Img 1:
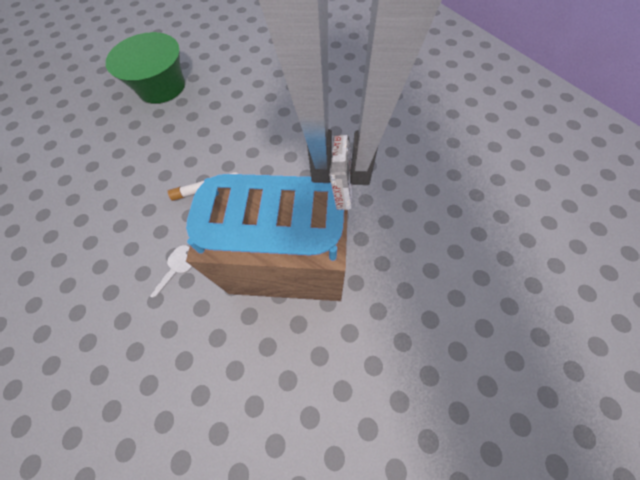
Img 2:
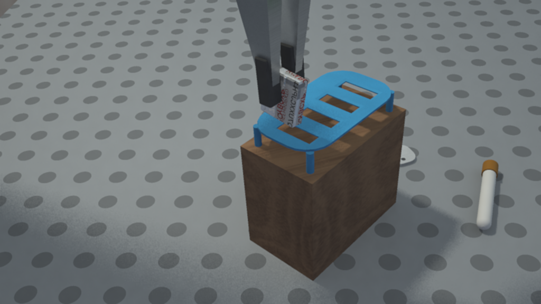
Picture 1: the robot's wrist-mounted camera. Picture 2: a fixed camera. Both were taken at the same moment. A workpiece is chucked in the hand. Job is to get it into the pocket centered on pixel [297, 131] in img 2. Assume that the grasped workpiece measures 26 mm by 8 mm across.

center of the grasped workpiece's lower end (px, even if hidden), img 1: (345, 191)
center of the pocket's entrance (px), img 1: (319, 208)
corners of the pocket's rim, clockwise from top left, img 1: (313, 189), (328, 190), (325, 228), (310, 227)
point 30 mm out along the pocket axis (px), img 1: (317, 180)
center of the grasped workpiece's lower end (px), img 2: (280, 117)
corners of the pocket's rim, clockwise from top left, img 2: (276, 127), (286, 120), (319, 135), (309, 143)
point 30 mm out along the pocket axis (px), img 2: (296, 91)
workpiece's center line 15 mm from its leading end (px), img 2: (283, 95)
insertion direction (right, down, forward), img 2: [0.05, 0.79, 0.61]
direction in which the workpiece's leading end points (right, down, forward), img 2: [-0.10, 0.82, 0.56]
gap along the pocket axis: 19 mm
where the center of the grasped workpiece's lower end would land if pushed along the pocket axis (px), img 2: (281, 143)
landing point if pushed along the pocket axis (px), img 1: (344, 208)
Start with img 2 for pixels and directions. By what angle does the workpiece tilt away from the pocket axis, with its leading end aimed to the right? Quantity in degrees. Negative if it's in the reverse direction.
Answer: -9
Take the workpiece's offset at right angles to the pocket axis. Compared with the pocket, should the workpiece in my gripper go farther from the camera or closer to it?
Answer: It should go farther from the camera.
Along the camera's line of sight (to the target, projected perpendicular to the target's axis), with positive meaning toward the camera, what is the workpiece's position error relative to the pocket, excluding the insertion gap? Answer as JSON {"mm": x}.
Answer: {"mm": 12}
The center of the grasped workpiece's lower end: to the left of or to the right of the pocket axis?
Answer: left
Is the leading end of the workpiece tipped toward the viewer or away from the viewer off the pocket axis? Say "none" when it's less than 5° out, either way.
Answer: none
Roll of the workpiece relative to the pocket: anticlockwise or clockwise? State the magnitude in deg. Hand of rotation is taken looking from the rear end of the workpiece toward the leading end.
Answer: clockwise, 1°
